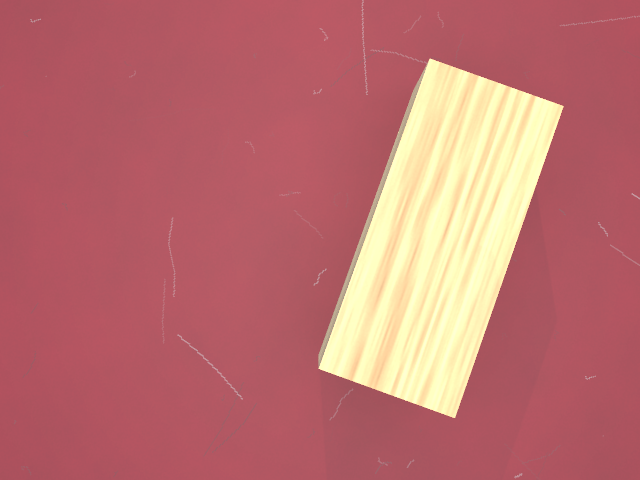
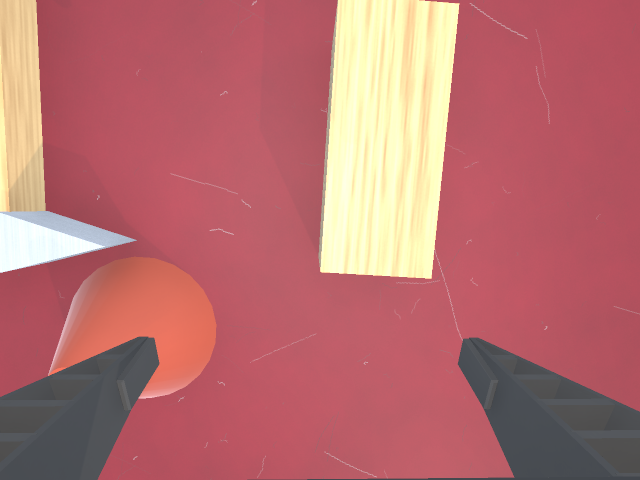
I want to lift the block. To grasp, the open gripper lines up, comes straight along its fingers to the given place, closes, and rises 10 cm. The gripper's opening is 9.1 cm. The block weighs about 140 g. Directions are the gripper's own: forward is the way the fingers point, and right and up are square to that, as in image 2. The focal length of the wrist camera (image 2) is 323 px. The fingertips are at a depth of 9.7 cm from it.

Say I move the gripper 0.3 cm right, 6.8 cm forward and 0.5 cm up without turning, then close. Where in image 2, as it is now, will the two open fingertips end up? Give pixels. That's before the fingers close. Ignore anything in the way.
(224, 247) and (409, 249)

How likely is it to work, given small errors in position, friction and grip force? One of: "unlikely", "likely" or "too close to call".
unlikely

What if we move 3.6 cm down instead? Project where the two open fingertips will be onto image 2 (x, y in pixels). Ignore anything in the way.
(174, 436) and (441, 435)

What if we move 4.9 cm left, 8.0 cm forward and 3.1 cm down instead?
(141, 298) and (304, 299)

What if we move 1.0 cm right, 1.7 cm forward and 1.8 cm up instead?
(202, 269) and (478, 272)

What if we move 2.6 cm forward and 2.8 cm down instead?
(197, 361) and (420, 362)

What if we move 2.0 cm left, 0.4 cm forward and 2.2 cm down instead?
(112, 396) and (384, 395)

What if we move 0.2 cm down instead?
(158, 354) and (458, 355)

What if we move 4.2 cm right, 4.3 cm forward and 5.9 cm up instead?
(301, 135) and (551, 140)
